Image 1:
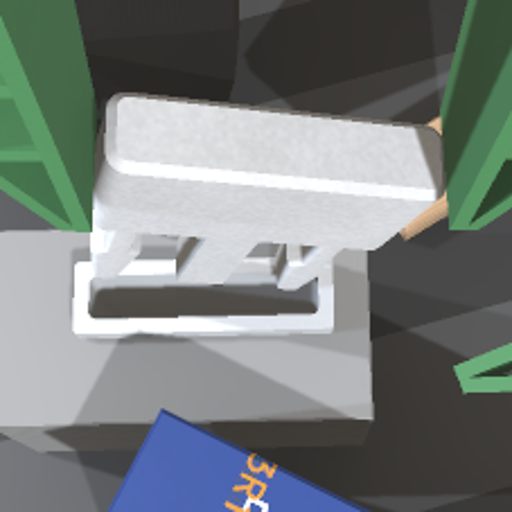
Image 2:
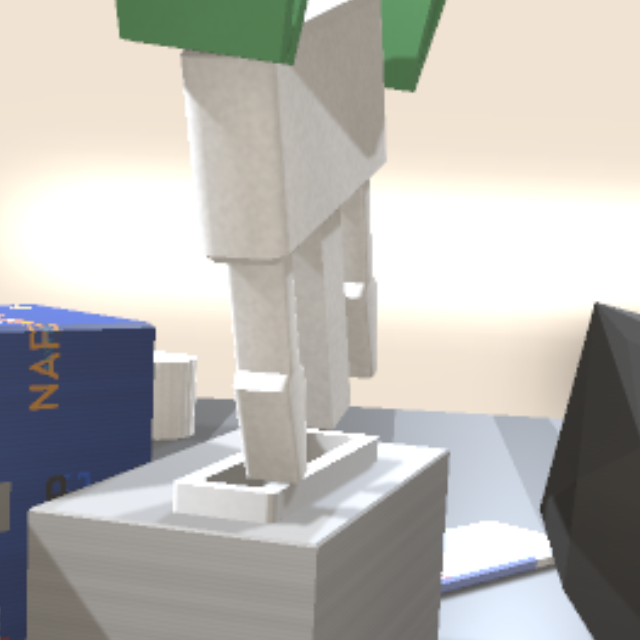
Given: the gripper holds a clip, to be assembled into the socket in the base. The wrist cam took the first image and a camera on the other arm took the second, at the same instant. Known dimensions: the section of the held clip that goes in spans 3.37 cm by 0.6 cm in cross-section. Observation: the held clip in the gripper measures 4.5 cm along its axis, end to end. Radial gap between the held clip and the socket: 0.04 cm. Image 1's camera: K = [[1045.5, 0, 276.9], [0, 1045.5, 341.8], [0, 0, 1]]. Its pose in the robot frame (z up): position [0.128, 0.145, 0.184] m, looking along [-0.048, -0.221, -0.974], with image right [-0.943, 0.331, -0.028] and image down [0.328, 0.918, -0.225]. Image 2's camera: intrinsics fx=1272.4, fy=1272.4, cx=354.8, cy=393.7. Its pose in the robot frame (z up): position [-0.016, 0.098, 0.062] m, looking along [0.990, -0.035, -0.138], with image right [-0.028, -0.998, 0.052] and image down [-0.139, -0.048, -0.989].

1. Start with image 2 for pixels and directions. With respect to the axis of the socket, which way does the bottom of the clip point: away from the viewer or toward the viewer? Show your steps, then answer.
If it were straight, the clip would be seen about 81° from end-on
It's seen about 64° from end-on
Its upper end leans 81 - 64 = 17° toward the viewer, so its bottom points away from the viewer
Answer: away
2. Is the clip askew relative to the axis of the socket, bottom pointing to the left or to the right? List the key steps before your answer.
Bottom at [317, 418]
30 mm back along its center line: [300, 159]
If it were straight, that would be at [330, 151]
The difference has a component of 29.8 px to the left
At about 9.31 px/mm, that's 29.8 / 9.31 = 3.2 mm
Its upper end leans asin(3.2 / 30) = 6° that way, so its bottom points to the right
Answer: right
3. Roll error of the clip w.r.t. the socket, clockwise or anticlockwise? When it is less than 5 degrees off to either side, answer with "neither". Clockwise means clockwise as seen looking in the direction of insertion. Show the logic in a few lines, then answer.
Across its bottom, its midline runs from [292, 416] to [342, 420]
Matched to the socket, that would run from [292, 416] to [342, 420]
So it's rolled about 0°
Answer: neither
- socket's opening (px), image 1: [203, 295]
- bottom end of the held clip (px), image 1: [198, 264]
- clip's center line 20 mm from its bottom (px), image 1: [230, 220]
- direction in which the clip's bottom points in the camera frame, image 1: [-0.28, 0.21, 0.94]
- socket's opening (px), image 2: [287, 456]
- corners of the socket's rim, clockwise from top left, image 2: [200, 480], [308, 432], [358, 437], [261, 487]
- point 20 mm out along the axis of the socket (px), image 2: [295, 282]
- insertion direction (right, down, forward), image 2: [-0.05, 0.99, 0.14]
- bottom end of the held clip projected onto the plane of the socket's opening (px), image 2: [315, 459]
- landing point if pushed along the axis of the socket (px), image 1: [201, 273]
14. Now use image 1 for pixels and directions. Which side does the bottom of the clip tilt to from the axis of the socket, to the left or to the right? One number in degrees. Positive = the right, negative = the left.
-17
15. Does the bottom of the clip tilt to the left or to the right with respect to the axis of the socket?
left
